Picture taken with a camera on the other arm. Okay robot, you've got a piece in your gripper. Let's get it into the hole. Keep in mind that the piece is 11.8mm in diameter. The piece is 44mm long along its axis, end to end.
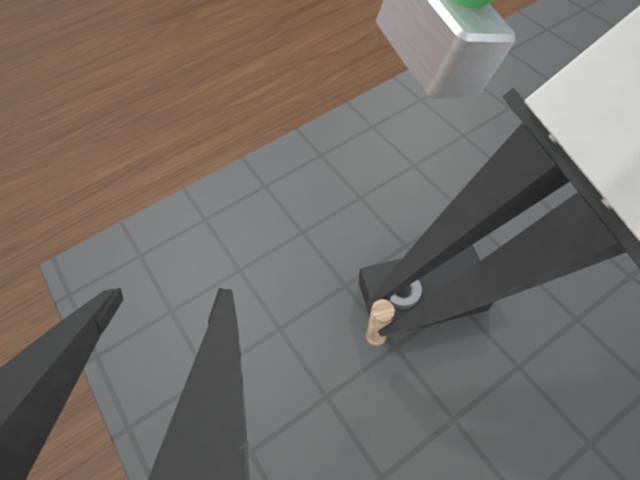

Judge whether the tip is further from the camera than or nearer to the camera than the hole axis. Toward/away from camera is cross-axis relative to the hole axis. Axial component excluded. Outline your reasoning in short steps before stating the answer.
Tip at [376, 335], hole at [402, 288]
Gap along the axis ≈ 5.1 mm
Pushed straight in, it lands at [375, 338]
Its miss has a component of 55.5 px nearer to the camera
Scale that way ≈ 1.47 px/mm
Offset = 55.5 / 1.47 = 37.8 mm
Answer: Nearer
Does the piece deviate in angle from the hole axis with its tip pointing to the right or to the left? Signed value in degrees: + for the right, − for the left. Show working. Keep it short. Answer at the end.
Tip at [376, 335]
30 mm back along its center line: [380, 319]
If it were straight, that would be at [379, 317]
The difference has a component of 1.7 px to the right
At about 1.85 px/mm, that's 1.7 / 1.85 = 0.9 mm
Its back end leans asin(0.9 / 30) = 2° that way, so its tip points to the left
Answer: -2
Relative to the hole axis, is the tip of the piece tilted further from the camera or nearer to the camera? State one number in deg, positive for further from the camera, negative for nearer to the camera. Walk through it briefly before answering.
If it were straight, the piece would be seen about 20° from end-on
It's seen about 18° from end-on
Its back end leans 20 - 18 = 2° nearer to the camera, so its tip points further from the camera
Answer: 2
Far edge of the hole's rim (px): [404, 280]
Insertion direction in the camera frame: [0.04, 0.52, 0.85]
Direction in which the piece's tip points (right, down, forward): [0.02, 0.48, 0.88]
